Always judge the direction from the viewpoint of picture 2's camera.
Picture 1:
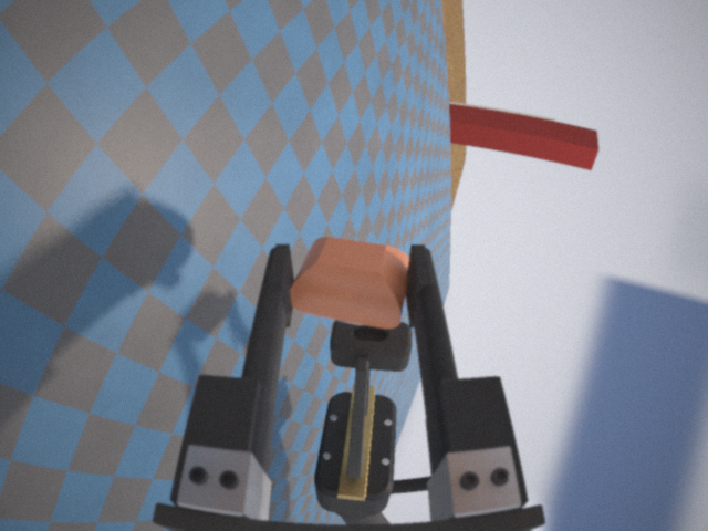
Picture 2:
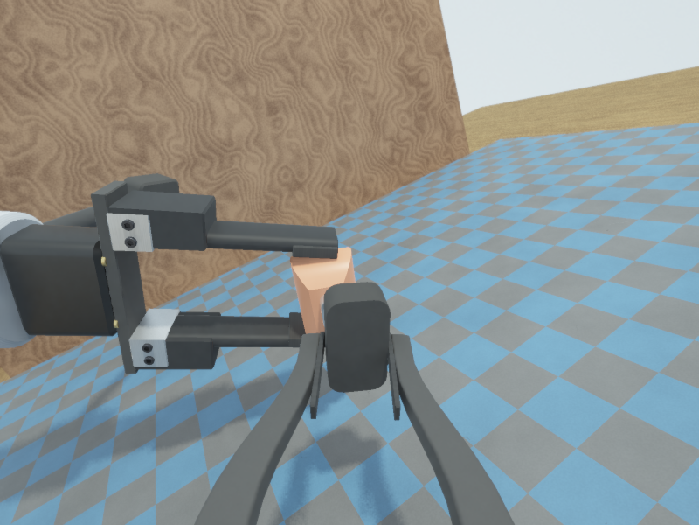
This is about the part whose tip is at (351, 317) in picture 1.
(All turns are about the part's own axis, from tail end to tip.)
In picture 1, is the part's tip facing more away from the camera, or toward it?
Away
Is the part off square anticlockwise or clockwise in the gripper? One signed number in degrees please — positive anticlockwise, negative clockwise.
13
